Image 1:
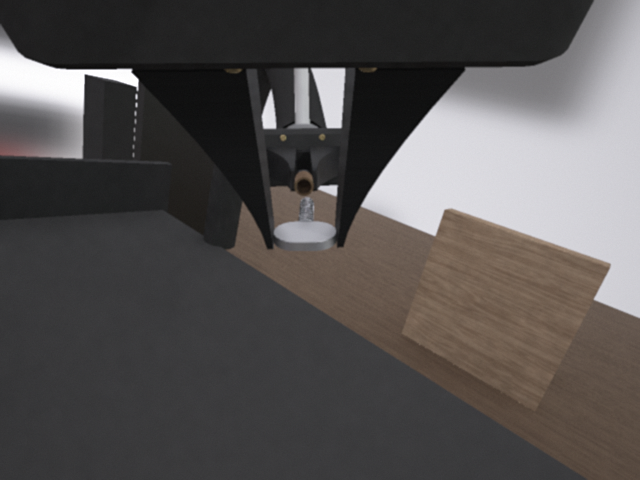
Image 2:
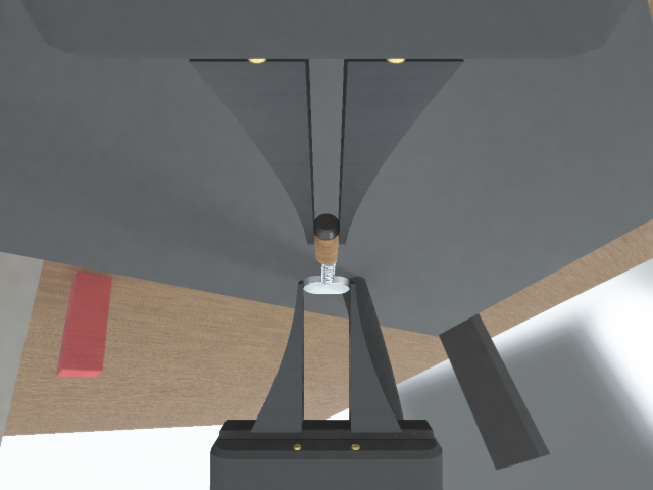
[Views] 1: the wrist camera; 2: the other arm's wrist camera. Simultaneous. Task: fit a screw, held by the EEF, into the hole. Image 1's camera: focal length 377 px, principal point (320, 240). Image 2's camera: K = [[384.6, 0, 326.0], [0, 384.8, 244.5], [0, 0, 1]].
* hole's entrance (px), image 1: (303, 186)
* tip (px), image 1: (307, 203)
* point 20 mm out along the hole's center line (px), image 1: (304, 194)
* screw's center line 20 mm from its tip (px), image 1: (306, 218)
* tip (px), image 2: (329, 261)
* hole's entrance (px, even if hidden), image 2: (326, 255)
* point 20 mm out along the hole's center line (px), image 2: (326, 275)
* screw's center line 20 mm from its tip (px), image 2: (327, 274)
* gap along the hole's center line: 1.52 cm
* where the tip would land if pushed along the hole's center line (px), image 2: (329, 245)
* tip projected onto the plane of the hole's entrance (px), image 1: (306, 197)

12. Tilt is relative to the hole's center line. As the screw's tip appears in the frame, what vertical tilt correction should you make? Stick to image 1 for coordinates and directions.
Tip tilted down

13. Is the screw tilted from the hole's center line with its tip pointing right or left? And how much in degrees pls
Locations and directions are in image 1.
2 degrees right

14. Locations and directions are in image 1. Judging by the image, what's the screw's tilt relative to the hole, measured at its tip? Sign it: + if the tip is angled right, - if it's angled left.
2°

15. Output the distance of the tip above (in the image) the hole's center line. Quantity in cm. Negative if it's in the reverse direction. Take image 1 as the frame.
-0.65

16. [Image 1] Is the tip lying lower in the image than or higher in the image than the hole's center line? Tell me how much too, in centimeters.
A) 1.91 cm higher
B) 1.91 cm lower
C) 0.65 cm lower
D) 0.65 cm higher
C
